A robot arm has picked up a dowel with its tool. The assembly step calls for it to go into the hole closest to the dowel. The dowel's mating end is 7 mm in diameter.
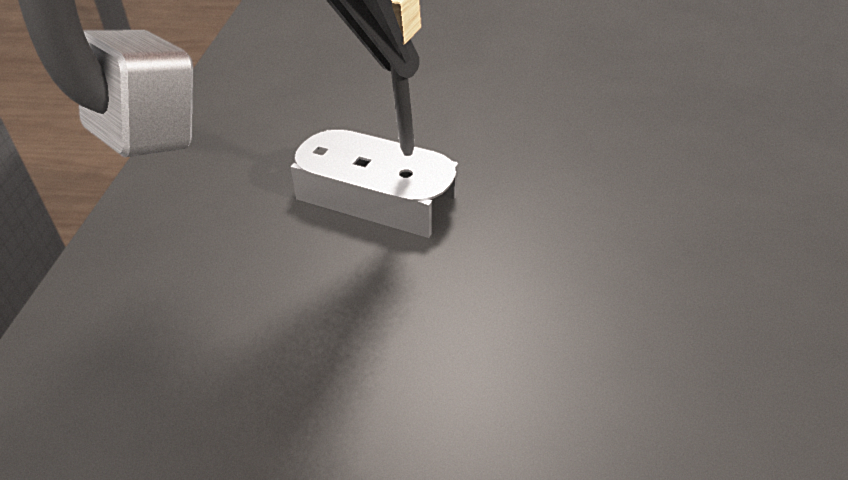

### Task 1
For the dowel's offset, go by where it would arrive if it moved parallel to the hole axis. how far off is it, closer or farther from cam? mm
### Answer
farther, 1 mm

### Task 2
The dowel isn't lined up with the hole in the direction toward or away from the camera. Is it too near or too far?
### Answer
Too far

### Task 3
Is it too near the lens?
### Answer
No

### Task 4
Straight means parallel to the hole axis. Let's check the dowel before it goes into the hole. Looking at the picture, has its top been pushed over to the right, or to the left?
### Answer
Left

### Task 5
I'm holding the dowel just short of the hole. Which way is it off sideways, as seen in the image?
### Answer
Right.
